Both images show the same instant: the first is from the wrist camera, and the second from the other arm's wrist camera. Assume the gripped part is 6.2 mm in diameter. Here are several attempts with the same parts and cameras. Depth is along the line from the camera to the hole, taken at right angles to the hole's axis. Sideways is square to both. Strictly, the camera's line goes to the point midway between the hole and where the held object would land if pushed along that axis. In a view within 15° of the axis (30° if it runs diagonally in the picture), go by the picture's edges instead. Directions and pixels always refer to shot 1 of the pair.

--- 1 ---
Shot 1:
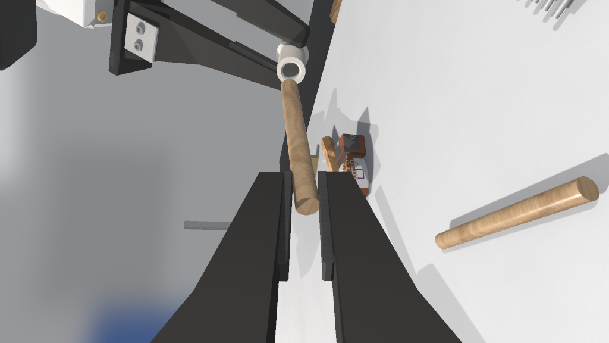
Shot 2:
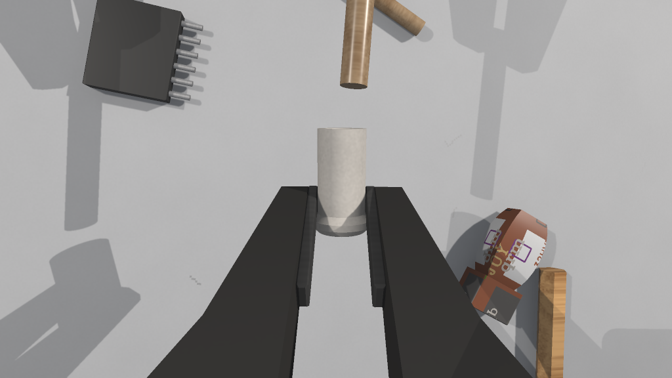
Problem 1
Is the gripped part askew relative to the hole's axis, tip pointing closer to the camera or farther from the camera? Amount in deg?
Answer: Closer, 6°
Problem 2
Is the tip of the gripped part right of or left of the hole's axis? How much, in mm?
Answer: 0 mm
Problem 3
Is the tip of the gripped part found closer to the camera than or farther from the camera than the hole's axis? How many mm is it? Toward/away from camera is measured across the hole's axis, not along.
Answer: Farther, 3 mm
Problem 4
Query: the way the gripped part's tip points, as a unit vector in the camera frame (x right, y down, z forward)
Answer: [-0.11, -0.65, 0.75]

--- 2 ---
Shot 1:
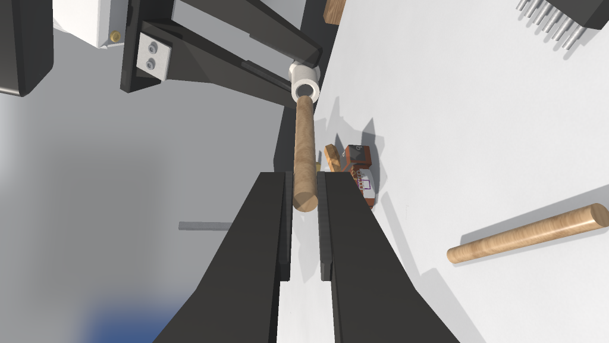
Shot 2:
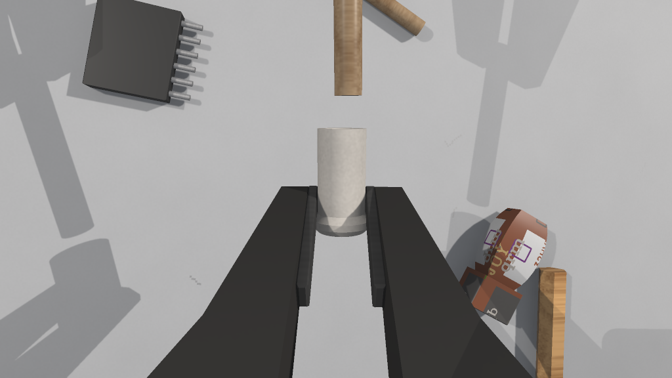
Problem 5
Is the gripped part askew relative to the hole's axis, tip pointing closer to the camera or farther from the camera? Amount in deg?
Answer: Farther, 1°
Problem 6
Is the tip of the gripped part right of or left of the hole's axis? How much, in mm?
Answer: 0 mm
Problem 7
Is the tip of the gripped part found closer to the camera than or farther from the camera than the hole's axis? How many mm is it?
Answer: Farther, 1 mm
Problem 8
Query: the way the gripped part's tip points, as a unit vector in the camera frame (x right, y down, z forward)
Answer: [0.00, -0.55, 0.84]

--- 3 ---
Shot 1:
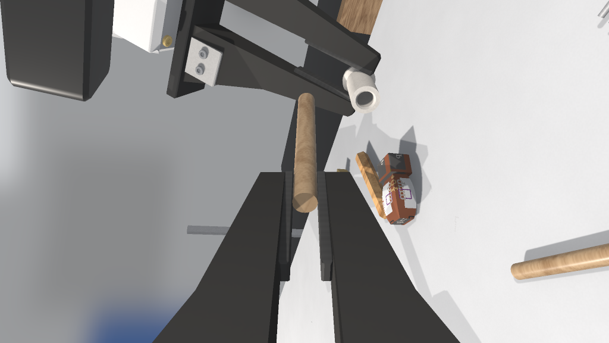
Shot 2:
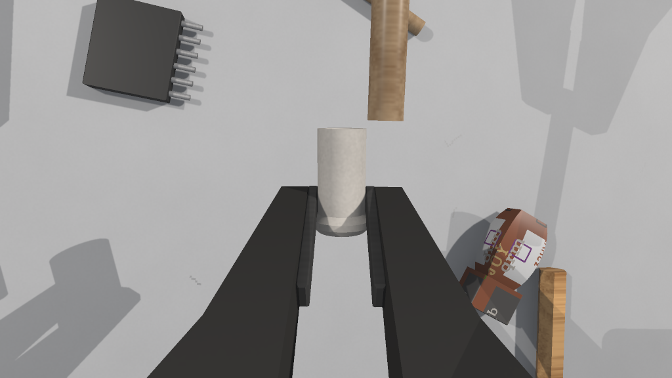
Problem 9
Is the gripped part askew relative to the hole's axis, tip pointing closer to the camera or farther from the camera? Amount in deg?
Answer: Closer, 1°
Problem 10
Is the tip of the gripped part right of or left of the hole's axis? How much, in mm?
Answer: Left, 22 mm
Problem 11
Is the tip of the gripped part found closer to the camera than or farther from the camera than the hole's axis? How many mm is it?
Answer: Closer, 6 mm
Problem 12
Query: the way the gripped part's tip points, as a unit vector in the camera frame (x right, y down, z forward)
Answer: [0.01, -0.56, 0.83]

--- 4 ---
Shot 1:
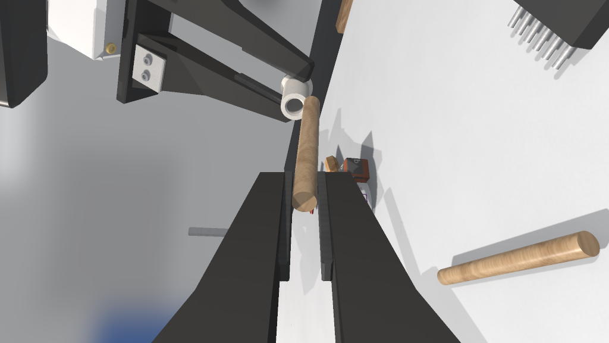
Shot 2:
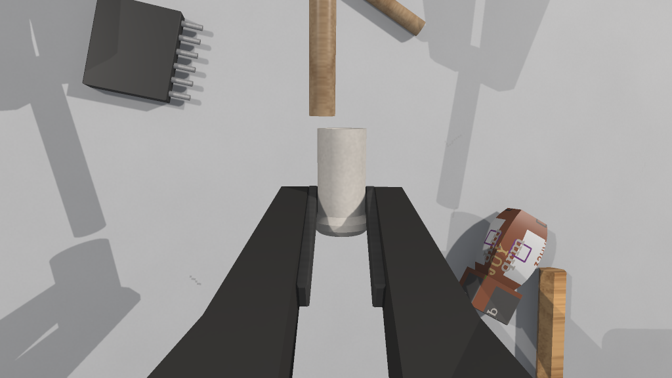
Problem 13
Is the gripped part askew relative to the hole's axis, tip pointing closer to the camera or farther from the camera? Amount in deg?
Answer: 0°
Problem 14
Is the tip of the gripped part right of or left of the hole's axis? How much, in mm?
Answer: Right, 6 mm
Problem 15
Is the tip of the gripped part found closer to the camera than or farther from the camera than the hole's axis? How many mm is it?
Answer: Closer, 3 mm
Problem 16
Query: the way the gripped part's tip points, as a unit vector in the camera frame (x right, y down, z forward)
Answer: [0.05, -0.54, 0.84]

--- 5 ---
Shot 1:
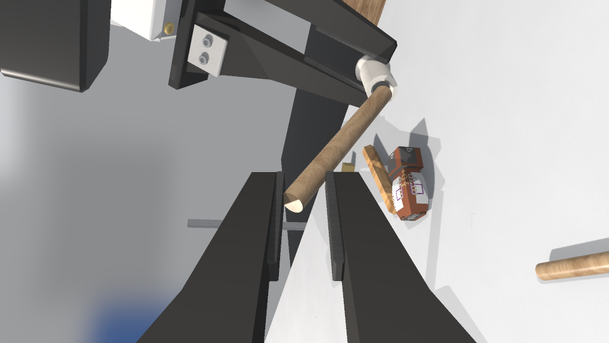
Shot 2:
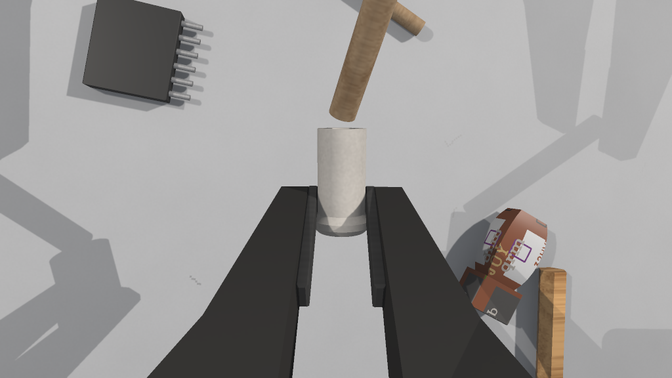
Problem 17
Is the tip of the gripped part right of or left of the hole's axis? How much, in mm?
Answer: 0 mm
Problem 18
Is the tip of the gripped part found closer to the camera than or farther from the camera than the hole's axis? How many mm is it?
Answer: 0 mm
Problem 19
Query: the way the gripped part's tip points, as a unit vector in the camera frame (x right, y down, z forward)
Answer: [0.51, -0.58, 0.64]

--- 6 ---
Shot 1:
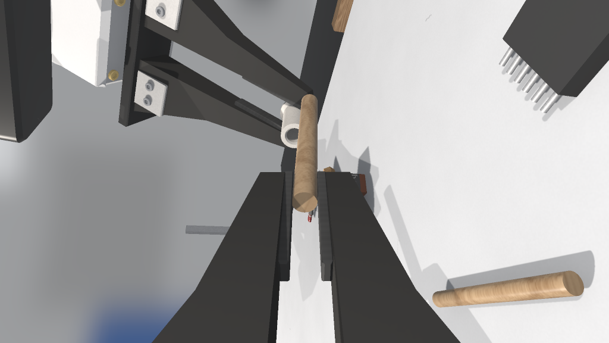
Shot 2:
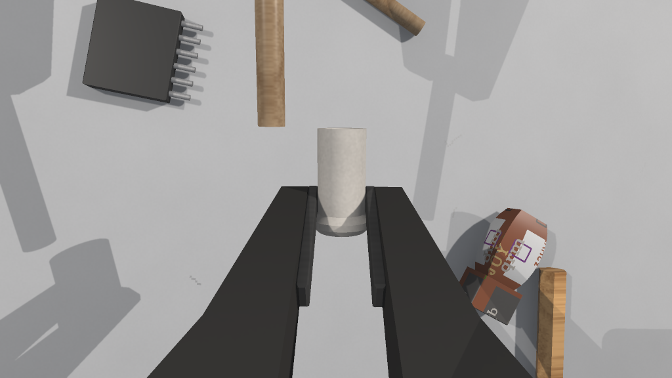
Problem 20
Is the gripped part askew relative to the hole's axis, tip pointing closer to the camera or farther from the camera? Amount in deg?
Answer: 0°
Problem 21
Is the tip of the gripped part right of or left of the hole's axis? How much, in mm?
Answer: Right, 6 mm
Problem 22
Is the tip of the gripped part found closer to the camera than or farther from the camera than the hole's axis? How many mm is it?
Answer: Closer, 15 mm
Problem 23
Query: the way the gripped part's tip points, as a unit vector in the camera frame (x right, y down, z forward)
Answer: [0.03, -0.55, 0.83]
